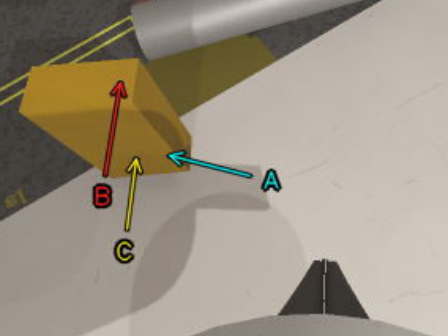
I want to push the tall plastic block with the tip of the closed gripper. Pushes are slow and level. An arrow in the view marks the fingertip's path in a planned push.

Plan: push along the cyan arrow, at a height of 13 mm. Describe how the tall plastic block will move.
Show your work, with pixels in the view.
The push goes from (250, 175) to (169, 155).
In the view, it goes mostly left.
The center of mass is at (122, 127). Projected to the push's height, it's at (145, 149).
The push's line passes through the center of mass.
Pushing left, through the center of mass, slides it with almost no turn.
Answer: It slides along with almost no turn.
